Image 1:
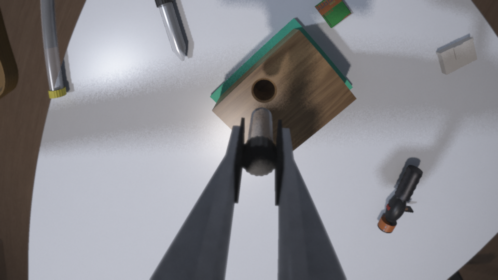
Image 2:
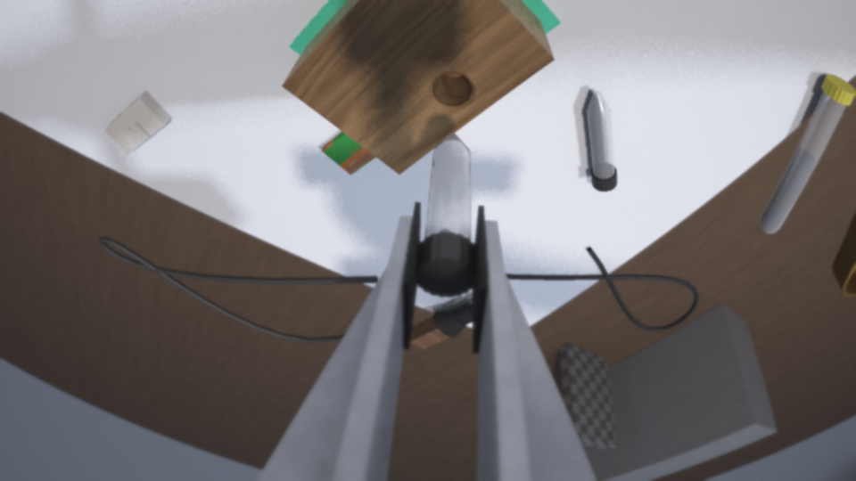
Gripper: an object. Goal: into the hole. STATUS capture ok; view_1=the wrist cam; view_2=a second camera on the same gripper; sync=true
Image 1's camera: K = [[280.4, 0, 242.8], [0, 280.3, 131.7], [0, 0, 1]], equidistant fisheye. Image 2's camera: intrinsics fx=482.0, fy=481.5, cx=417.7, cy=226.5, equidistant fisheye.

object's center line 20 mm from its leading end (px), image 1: (260, 126)

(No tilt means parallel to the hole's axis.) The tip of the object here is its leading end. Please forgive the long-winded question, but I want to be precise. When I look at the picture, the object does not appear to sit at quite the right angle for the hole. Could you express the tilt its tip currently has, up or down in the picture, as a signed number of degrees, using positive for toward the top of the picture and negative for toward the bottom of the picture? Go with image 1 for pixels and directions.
+1.8°

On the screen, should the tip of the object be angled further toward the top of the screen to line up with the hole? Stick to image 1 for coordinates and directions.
No

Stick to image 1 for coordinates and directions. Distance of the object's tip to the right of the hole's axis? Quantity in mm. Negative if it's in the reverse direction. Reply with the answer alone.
-1

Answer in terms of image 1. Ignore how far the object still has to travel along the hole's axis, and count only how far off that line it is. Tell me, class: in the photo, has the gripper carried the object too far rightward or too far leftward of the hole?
It has carried it too far leftward.
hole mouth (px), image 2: (452, 91)
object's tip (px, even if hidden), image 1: (261, 110)
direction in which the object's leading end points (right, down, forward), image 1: [0.08, -0.41, 0.91]
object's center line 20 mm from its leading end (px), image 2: (450, 182)
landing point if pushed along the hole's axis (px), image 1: (262, 95)
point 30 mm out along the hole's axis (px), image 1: (263, 105)
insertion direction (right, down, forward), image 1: [0.08, -0.38, 0.92]
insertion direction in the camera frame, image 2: [0.08, -0.73, 0.68]
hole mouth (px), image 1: (264, 90)

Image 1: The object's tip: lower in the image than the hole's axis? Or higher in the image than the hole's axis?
lower

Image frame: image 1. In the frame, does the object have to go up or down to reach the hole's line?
It has to go up in the frame.
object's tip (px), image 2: (452, 136)
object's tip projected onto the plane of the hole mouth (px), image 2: (455, 83)

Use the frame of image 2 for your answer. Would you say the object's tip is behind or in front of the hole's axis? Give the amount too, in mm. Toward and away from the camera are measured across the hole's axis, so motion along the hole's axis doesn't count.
in front, 3 mm

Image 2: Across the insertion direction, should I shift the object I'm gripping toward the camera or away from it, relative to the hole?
I should shift it away from the camera.
